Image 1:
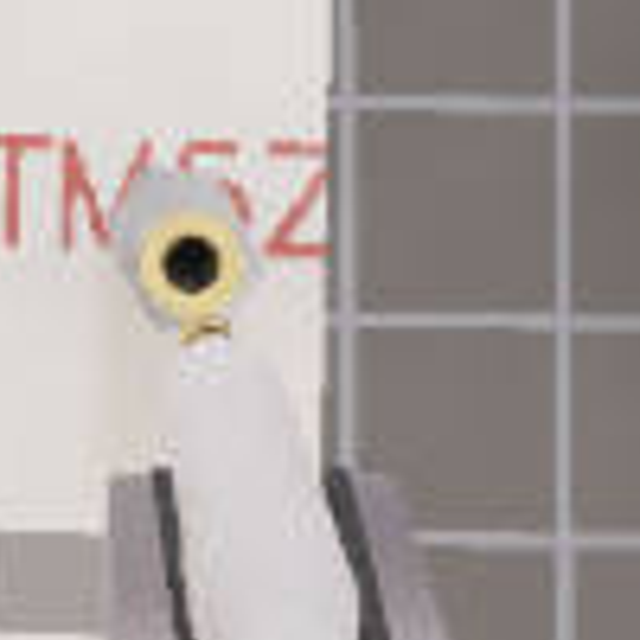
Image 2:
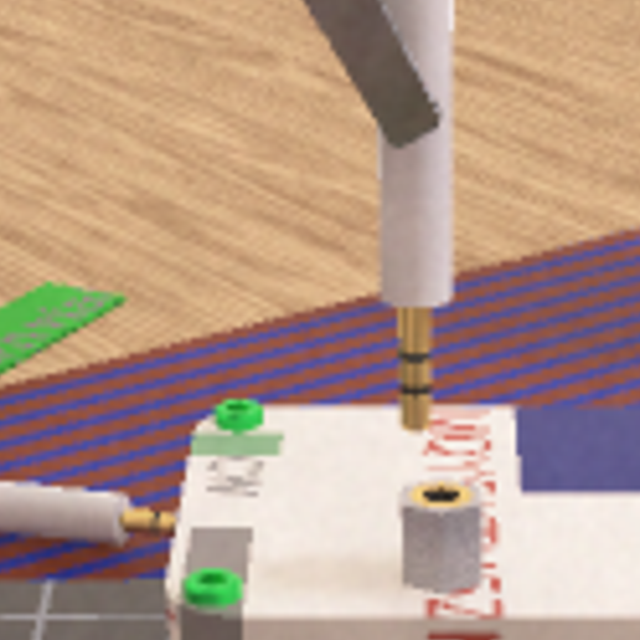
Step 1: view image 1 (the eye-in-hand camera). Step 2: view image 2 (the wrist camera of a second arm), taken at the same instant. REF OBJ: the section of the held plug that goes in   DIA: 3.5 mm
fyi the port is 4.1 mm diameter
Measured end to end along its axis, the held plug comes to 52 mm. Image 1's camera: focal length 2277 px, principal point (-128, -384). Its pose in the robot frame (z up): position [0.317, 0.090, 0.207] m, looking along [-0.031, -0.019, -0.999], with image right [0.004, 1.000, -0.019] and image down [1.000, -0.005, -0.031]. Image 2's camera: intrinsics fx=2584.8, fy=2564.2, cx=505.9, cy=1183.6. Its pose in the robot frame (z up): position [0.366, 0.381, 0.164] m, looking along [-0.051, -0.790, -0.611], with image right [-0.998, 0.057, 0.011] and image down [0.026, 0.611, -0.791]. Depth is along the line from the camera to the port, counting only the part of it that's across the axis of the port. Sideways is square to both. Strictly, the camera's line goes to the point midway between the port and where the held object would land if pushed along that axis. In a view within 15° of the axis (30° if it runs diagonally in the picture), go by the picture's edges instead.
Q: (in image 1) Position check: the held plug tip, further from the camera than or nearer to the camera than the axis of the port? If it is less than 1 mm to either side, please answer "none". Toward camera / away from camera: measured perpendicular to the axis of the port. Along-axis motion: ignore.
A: further

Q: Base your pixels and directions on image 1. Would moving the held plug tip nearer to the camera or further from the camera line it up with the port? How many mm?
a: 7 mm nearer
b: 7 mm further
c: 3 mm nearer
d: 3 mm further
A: c

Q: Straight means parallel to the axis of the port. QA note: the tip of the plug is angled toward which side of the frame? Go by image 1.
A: Right

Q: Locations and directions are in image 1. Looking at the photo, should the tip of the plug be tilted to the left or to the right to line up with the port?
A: To the left.

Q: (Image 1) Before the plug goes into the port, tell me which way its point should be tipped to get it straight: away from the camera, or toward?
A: Toward
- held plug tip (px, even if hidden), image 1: (206, 337)
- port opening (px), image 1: (191, 263)
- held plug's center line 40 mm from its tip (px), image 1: (264, 568)
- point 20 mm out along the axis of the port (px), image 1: (232, 349)
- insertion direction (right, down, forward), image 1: [0.02, 0.03, 1.00]
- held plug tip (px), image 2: (415, 428)
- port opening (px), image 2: (441, 495)
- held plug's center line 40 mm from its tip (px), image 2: (414, 34)
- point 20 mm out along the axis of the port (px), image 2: (440, 315)
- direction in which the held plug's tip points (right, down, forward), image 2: [-0.02, 0.83, 0.56]
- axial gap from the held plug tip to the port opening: 8 mm
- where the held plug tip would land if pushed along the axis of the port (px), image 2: (416, 495)
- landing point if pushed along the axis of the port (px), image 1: (191, 305)

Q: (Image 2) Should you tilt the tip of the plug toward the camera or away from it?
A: away

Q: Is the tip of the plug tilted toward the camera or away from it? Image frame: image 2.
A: toward
